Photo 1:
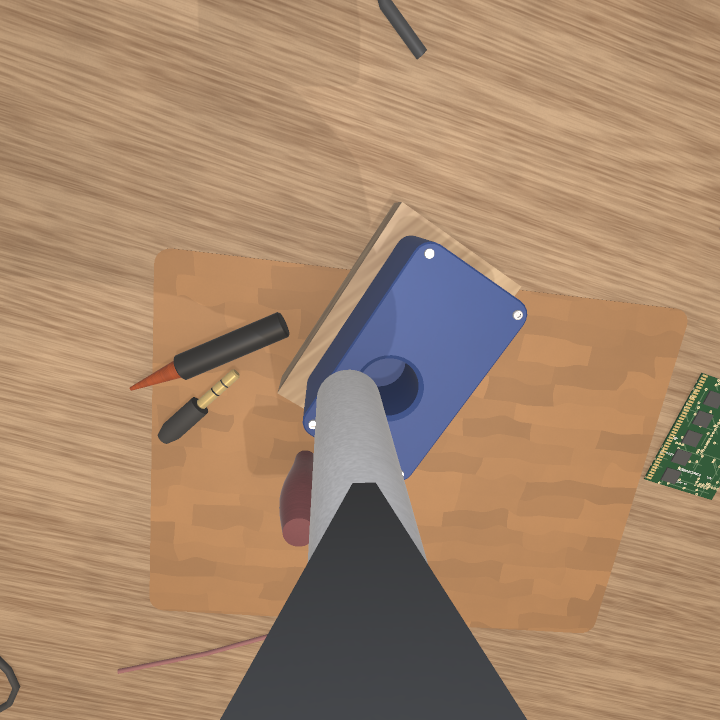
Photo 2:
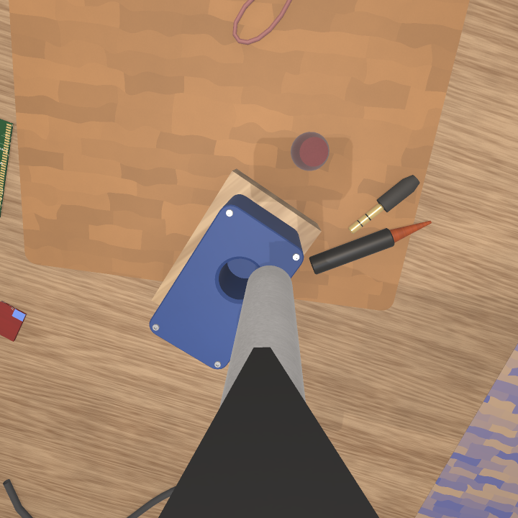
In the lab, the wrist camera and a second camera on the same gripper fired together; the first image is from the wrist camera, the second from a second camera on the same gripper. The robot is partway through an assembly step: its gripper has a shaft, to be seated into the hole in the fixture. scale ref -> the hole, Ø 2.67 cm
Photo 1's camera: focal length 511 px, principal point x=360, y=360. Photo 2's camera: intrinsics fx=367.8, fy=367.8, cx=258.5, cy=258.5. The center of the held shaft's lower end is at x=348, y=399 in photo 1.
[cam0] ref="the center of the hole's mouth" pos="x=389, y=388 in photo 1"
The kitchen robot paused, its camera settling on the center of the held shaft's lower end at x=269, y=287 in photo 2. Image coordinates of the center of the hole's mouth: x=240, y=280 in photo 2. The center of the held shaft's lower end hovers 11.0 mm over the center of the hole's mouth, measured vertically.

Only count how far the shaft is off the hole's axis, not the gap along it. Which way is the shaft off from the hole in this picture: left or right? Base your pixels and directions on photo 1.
left

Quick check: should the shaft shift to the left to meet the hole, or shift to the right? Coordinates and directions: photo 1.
It should shift to the right.

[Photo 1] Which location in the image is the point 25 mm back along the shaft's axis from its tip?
x=351, y=424

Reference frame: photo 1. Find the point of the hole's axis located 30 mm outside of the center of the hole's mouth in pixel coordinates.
x=398, y=415

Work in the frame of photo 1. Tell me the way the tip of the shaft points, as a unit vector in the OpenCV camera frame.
[-0.06, -0.28, 0.96]

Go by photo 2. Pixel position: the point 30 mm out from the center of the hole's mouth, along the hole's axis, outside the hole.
x=234, y=300

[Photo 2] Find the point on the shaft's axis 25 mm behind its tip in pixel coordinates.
x=268, y=304

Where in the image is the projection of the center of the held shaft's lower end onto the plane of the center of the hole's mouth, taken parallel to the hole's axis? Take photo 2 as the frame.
x=269, y=280

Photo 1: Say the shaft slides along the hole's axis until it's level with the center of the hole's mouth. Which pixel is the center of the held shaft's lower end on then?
x=347, y=390

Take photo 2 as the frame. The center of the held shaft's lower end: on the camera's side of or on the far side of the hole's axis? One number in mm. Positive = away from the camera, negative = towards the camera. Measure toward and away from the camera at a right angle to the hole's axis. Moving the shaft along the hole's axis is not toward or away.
-3

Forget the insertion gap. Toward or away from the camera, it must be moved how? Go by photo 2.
Away from the camera
